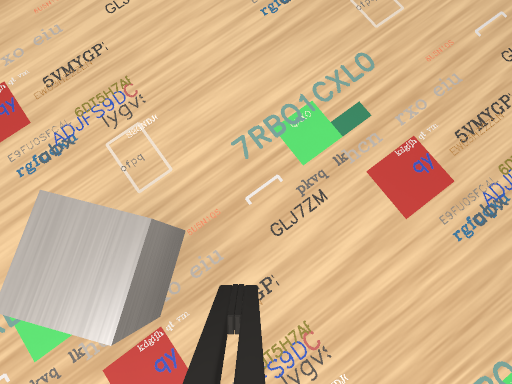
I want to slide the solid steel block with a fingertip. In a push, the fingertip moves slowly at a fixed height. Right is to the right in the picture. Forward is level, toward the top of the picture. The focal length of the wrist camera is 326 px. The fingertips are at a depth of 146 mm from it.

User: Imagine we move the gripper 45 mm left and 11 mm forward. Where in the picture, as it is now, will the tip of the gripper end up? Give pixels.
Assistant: (141, 265)

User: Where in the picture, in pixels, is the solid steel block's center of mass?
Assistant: (109, 262)

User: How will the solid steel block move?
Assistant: It slides along with almost no turn.
